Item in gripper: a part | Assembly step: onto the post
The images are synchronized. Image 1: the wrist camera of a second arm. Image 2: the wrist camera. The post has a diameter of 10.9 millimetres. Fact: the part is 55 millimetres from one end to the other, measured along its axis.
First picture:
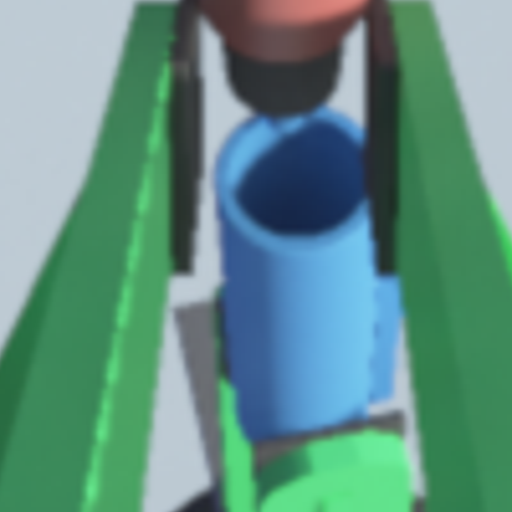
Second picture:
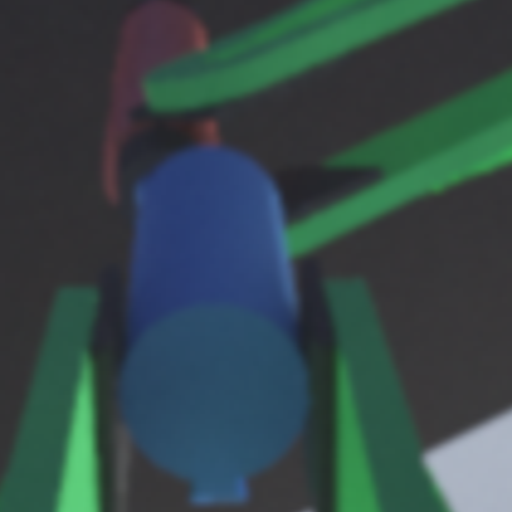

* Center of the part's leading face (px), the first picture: (298, 175)
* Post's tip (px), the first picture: (283, 116)
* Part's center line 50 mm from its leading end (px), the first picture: (300, 388)
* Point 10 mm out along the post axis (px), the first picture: (283, 171)
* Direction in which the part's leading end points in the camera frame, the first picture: [-0.06, -0.51, -0.86]
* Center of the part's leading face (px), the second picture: (209, 215)
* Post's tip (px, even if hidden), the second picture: (160, 211)
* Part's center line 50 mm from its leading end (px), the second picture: (213, 374)
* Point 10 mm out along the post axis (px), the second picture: (160, 235)
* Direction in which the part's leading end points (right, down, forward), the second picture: [0.02, -0.33, 0.94]
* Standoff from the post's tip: 2 mm
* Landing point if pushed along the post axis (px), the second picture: (208, 211)
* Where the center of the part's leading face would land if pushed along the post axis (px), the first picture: (298, 165)

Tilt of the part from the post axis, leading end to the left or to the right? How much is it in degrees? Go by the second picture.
Right, 1°

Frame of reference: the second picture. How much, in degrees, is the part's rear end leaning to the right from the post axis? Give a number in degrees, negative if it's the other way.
-1

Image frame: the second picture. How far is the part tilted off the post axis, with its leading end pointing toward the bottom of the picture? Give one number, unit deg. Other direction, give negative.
-1
